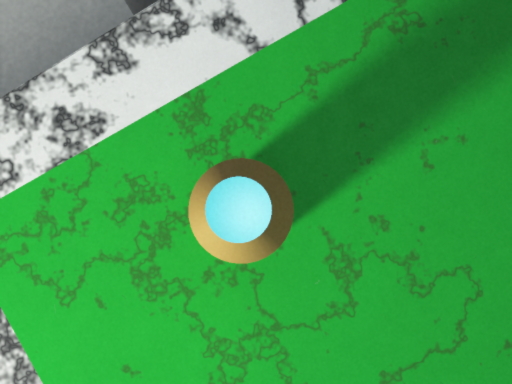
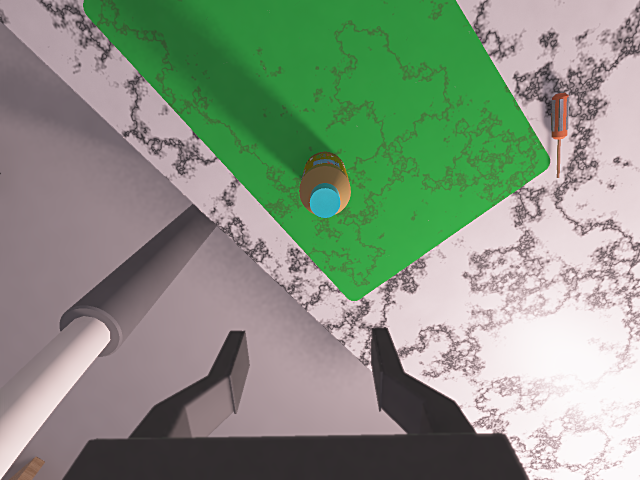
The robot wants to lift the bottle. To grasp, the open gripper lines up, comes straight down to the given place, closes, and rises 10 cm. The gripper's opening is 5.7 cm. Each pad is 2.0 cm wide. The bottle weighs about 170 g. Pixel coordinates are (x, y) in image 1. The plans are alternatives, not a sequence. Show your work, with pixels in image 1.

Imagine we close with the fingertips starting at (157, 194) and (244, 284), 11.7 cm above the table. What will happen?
Way in: clear.
The fingers overlap it by 2.0 cm from their tips.
They meet a corner or a slope.
That's too steep for friction to hold.
Answer: It slips out as the fingers close.

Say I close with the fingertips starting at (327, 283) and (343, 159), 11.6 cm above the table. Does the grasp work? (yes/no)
Way in: clear.
Between the pads: nothing. They close 2.0 cm to the side of it.
Answer: no

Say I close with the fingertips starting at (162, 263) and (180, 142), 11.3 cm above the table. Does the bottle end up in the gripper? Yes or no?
Way in: clear.
Between the pads: nothing. They close 0.7 cm to the side of it.
Answer: No
